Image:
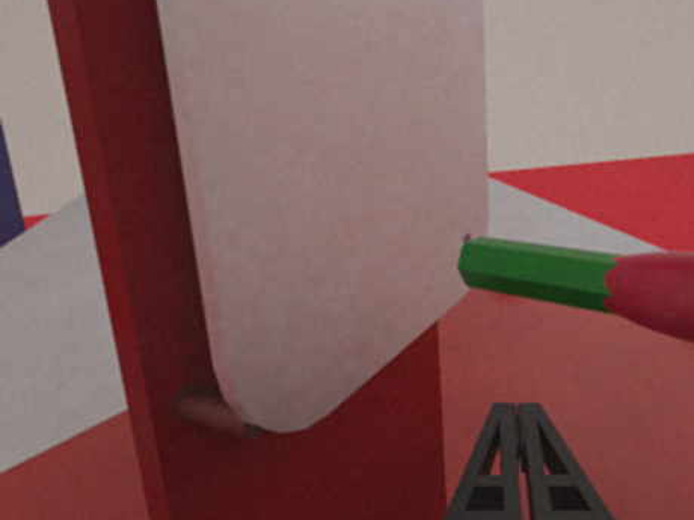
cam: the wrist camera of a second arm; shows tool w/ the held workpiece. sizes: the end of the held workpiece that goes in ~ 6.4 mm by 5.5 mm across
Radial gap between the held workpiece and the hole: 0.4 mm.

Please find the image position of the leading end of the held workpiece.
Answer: (469, 260)
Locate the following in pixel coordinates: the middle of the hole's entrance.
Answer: (466, 247)
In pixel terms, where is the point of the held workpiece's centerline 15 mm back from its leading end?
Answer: (587, 279)
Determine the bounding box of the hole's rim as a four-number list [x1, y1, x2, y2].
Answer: [460, 233, 472, 262]
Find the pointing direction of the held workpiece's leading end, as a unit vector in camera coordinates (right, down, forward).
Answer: [-0.84, -0.09, 0.53]
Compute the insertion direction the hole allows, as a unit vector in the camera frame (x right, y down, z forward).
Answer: [-0.92, -0.07, 0.39]
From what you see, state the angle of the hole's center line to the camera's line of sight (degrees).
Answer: 66 deg
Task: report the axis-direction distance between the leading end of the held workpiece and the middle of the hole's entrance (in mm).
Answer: 26.6 mm
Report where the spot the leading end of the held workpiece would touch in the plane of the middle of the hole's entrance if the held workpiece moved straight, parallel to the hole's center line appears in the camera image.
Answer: (295, 240)
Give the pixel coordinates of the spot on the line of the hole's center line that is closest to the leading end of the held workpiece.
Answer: (578, 259)
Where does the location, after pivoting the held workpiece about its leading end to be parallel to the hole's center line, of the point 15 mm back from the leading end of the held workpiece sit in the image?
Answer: (593, 274)
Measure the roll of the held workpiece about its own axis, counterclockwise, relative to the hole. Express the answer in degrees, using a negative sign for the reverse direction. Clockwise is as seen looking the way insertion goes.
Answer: -1
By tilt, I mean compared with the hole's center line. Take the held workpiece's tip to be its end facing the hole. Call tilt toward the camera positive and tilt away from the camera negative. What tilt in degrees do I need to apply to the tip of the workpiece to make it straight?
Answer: +9°
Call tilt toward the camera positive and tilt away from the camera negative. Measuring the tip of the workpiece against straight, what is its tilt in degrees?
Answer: -9°
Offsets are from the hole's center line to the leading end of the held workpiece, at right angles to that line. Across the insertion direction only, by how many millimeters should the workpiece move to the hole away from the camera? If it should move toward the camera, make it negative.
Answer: +58.4 mm
